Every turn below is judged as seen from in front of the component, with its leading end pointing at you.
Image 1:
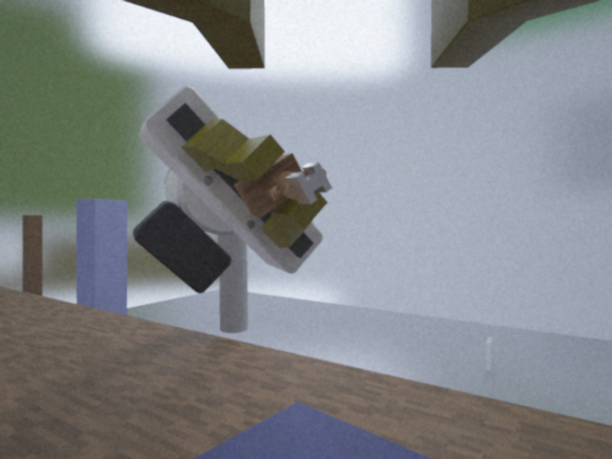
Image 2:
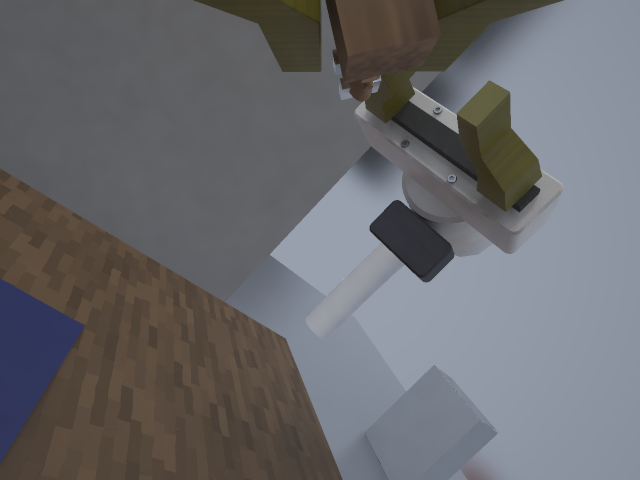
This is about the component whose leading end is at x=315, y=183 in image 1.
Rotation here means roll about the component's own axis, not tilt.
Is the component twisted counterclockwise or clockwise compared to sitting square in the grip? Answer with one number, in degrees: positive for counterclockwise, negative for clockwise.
-13
